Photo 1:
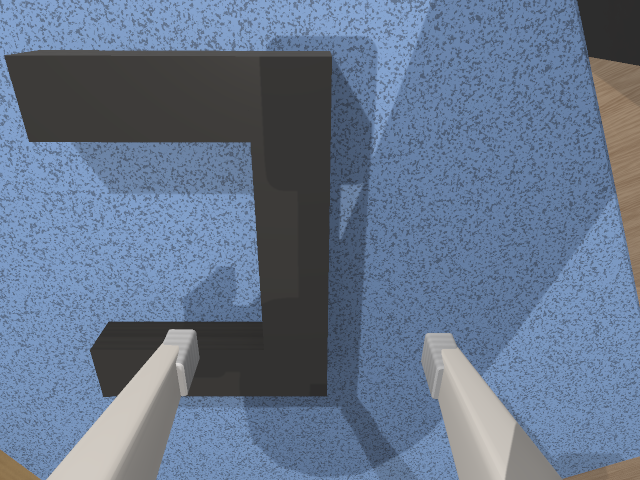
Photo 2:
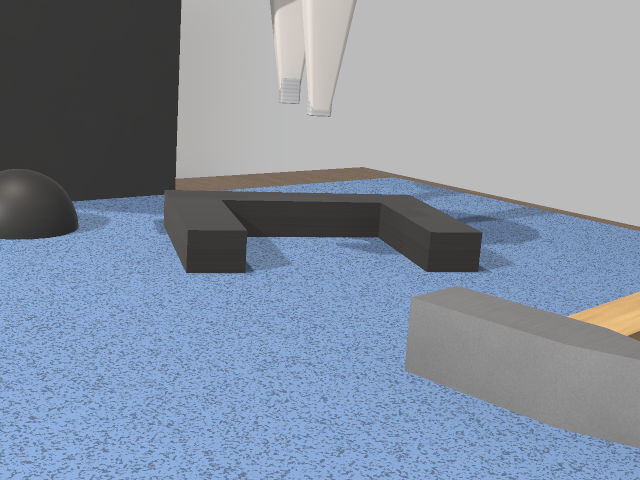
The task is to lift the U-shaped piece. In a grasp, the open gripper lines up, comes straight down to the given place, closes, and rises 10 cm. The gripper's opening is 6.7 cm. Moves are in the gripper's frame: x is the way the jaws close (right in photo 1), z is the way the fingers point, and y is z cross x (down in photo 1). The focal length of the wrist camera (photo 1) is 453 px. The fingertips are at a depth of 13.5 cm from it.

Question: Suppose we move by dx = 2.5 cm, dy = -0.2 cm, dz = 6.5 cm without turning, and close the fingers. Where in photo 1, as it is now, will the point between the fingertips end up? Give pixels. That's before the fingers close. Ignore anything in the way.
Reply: [372, 242]

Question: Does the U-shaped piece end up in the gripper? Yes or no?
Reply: No

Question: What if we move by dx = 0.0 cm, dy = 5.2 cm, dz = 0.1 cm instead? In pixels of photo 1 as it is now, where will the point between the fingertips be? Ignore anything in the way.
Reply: [309, 460]
